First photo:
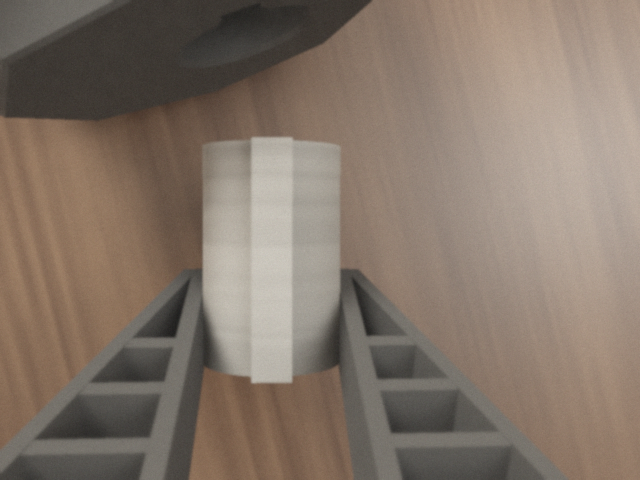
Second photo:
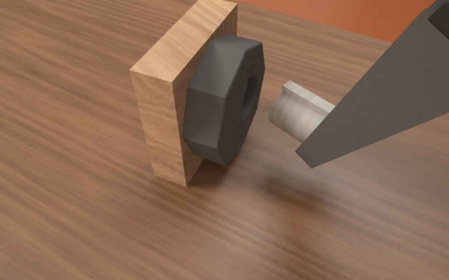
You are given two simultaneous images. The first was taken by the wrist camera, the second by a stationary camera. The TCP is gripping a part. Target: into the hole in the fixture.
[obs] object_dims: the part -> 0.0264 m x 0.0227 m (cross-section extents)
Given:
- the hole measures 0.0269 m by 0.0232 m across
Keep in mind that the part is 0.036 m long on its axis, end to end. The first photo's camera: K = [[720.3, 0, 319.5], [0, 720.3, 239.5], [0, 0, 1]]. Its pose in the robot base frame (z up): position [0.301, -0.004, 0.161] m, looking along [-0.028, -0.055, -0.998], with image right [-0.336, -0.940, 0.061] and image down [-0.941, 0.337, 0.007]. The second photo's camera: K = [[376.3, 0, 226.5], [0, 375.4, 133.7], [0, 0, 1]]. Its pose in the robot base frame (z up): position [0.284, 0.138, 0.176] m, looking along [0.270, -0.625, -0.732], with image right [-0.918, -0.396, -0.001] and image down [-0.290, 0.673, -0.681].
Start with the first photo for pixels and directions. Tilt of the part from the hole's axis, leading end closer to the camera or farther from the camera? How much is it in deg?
1° closer

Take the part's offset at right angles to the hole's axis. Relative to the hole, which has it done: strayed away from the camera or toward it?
toward

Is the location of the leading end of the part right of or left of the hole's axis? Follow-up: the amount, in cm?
0.21 cm left

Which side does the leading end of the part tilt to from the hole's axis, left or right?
right

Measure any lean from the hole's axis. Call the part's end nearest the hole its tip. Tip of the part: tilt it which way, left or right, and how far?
20° to the left
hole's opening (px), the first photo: [246, 38]
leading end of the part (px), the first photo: [271, 146]
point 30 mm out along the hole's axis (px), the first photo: [305, 204]
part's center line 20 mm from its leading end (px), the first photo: [271, 267]
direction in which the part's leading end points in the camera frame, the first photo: [0.00, -1.00, -0.04]
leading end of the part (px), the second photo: [282, 104]
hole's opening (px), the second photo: [249, 97]
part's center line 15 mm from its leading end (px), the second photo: [305, 118]
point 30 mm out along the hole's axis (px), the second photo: [302, 112]
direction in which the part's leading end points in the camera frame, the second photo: [-0.73, -0.52, 0.44]
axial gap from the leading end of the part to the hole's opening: 1.92 cm
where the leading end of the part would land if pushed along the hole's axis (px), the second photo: [248, 95]
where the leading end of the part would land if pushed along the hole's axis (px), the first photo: [232, 36]

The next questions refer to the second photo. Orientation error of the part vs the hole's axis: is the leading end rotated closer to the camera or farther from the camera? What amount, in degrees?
13° farther
